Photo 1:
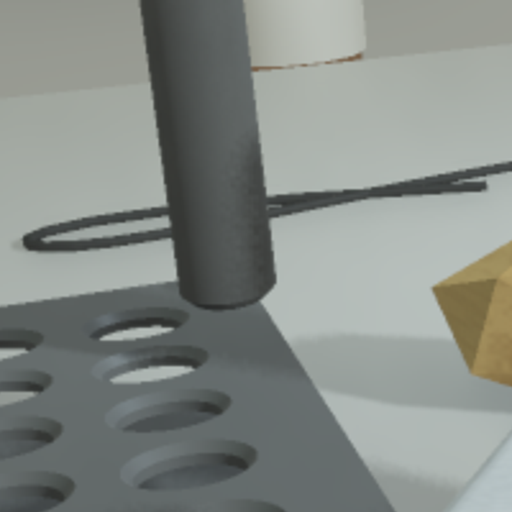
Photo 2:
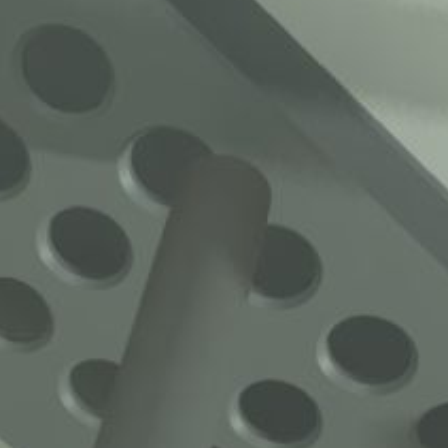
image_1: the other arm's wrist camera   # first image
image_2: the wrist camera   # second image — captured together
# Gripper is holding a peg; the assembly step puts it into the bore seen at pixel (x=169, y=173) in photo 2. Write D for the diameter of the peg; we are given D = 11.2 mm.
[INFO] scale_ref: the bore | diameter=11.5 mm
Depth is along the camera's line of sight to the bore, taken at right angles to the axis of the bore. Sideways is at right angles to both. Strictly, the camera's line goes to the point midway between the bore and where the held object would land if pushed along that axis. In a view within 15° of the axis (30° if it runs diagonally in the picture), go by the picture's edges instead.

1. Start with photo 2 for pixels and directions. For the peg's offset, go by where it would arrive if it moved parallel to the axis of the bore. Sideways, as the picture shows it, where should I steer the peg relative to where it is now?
Further left

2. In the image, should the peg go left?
Yes

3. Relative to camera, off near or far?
Near

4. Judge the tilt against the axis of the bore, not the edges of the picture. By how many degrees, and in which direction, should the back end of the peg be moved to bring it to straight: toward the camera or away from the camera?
4°, toward the camera
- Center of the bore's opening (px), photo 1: (150, 363)
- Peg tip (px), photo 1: (229, 295)
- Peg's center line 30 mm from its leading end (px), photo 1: (198, 50)
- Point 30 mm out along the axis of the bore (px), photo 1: (121, 116)
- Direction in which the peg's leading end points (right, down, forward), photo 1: [0.04, 0.94, 0.33]
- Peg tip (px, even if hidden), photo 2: (226, 186)
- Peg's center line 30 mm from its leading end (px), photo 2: (176, 363)
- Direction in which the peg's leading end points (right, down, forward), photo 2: [0.20, -0.69, 0.69]
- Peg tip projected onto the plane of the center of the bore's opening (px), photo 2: (242, 152)
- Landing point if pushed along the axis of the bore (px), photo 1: (236, 359)
